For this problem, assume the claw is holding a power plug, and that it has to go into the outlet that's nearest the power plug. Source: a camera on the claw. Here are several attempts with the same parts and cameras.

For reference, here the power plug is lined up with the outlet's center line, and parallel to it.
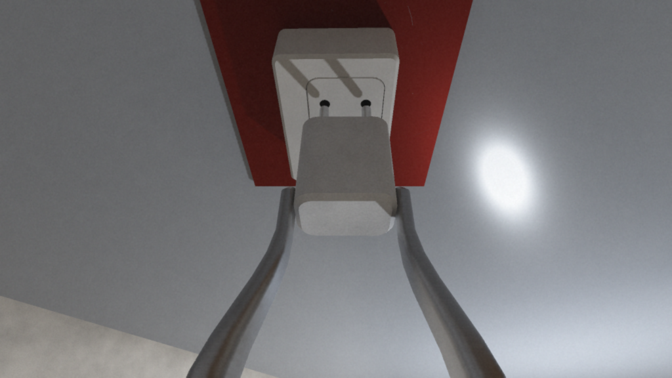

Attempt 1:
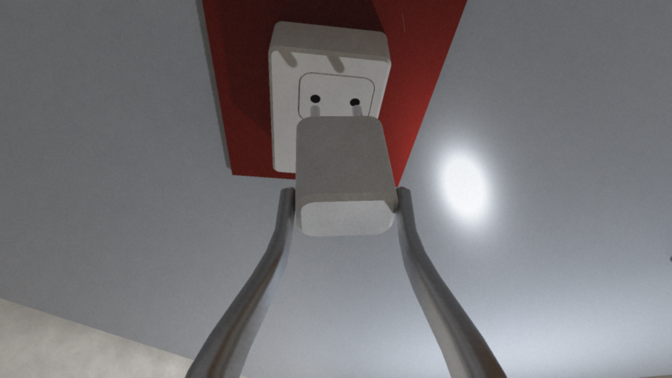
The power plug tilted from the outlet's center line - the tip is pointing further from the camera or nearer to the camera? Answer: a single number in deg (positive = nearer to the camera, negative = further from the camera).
0

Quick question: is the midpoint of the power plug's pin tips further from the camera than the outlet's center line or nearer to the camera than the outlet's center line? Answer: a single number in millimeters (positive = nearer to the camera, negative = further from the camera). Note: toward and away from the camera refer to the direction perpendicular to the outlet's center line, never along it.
2.8

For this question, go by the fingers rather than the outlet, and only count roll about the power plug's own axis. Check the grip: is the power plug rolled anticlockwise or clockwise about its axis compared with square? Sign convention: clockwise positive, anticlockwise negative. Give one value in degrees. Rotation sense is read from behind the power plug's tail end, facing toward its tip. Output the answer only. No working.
3

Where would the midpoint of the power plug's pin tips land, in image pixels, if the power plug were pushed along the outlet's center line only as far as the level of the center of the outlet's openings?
(335, 95)
